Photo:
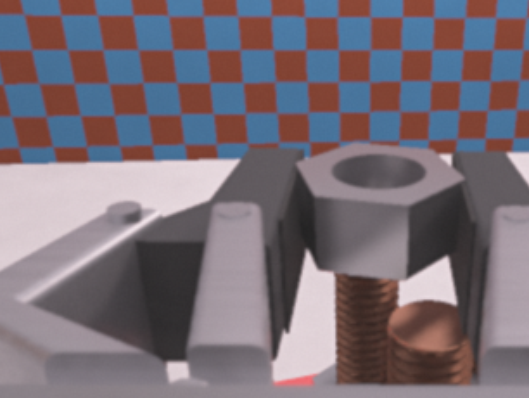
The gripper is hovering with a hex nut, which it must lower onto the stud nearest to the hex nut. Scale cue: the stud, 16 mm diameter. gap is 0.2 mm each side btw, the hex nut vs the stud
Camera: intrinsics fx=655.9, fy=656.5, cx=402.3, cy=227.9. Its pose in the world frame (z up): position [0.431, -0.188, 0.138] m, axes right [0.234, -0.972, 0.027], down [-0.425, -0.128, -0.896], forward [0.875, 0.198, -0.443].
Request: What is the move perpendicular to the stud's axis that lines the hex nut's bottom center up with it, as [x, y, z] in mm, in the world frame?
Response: [-4.1, -11.3, 0.0]

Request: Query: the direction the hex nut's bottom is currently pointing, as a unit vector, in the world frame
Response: [0.00, 0.00, -1.00]

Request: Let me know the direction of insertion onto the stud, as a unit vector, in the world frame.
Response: [0.00, 0.00, -1.00]

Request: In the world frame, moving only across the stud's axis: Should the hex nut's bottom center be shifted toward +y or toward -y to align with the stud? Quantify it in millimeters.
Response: -y, 11.3 mm

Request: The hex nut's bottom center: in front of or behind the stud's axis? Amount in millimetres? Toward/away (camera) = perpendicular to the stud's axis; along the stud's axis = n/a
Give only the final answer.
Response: behind, 6.5 mm

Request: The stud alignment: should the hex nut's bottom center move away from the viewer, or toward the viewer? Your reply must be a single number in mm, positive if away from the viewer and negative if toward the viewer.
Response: -6.5

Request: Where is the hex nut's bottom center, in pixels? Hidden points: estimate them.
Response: (378, 241)

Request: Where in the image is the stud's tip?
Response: (432, 321)

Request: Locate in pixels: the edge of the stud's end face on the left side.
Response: (391, 320)

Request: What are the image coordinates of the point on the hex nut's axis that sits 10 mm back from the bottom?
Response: (378, 190)

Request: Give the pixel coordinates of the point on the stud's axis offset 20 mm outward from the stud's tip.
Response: (437, 220)

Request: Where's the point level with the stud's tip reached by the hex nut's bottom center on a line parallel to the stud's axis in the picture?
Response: (377, 299)

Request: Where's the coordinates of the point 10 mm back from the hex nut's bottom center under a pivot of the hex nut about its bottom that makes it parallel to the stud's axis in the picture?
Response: (378, 189)
